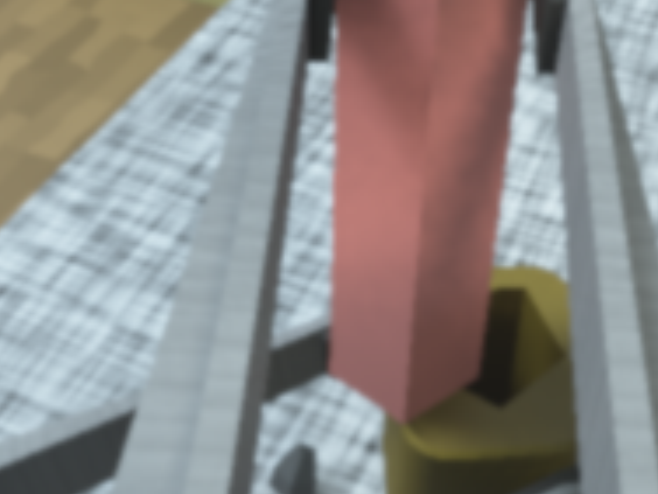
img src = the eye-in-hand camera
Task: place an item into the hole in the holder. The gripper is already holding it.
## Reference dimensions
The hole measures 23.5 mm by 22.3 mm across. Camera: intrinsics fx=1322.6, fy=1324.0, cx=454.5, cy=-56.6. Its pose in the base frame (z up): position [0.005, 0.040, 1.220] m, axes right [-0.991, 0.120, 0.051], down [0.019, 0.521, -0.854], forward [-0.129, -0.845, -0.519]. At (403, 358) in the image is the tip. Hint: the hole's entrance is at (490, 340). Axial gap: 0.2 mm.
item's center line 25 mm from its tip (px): (411, 255)
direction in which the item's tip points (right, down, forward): [-0.07, 0.79, 0.61]
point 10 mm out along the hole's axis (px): (495, 301)
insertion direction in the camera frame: [-0.06, 0.79, 0.61]
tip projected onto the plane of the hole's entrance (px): (403, 359)
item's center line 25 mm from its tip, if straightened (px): (410, 255)
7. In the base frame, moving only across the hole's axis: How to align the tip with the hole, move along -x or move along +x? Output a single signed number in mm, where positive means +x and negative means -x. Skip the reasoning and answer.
-14.0
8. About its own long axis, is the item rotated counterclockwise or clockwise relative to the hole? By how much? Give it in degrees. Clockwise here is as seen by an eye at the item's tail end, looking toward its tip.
5° clockwise
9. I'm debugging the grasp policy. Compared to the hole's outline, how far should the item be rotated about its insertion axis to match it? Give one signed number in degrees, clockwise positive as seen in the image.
-5°
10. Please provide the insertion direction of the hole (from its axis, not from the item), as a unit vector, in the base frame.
[0.00, -0.12, -0.99]
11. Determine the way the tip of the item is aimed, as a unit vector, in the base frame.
[0.00, -0.12, -0.99]
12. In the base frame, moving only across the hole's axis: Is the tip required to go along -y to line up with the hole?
yes
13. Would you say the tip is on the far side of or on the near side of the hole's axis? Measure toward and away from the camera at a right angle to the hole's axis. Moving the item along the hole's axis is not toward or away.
near side
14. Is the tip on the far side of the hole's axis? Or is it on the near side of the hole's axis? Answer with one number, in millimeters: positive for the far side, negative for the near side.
-5.1
